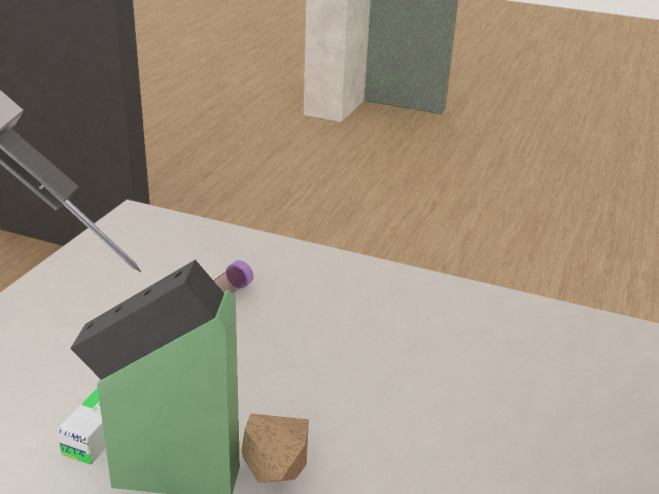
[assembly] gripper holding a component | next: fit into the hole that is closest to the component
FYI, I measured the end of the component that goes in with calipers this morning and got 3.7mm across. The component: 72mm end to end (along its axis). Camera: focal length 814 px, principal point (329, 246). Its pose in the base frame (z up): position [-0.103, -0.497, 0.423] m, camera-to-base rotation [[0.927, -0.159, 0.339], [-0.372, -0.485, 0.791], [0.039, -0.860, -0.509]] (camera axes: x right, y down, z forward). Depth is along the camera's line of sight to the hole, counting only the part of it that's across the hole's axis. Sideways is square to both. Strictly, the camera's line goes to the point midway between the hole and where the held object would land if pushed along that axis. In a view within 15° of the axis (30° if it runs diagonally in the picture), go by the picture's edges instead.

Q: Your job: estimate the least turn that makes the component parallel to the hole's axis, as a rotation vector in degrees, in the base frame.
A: [2, 5, -1]
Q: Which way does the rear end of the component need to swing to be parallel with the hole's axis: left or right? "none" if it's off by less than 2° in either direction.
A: Right
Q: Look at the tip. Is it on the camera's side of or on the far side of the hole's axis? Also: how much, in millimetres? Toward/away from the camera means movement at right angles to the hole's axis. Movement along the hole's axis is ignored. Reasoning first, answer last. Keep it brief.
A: Tip at (141, 272), hole at (148, 292)
Gap along the axis ≈ 10.5 mm
Pushed straight in, it lands at (153, 285)
Its miss has a component of 1.9 px away from the camera
Scale that way ≈ 0.48 px/mm
Offset = 1.9 / 0.48 = 4.0 mm
So: 4.0 mm to the far side
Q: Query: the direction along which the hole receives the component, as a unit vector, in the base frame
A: [0.53, -0.28, -0.80]
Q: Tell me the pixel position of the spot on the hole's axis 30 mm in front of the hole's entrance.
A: (112, 253)
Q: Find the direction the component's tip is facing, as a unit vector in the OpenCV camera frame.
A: [0.65, 0.68, 0.34]
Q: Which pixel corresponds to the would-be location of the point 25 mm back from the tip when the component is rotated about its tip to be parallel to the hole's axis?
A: (112, 239)
